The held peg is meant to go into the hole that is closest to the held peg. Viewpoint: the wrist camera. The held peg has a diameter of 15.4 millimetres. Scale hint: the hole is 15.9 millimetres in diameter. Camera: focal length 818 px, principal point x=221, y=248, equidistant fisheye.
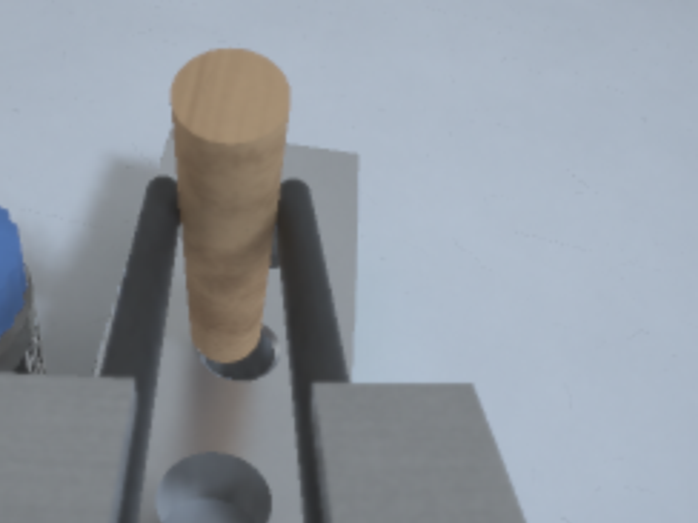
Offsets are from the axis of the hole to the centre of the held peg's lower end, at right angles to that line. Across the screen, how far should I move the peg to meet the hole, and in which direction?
4 mm to the right
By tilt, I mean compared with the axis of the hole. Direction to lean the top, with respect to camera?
Away from the camera.
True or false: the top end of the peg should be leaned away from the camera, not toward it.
True
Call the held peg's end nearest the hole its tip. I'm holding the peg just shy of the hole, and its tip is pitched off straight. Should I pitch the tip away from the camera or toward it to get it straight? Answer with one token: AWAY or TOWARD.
TOWARD
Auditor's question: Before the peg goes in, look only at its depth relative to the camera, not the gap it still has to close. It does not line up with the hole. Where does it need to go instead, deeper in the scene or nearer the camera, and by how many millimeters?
Nearer the camera, 2 mm
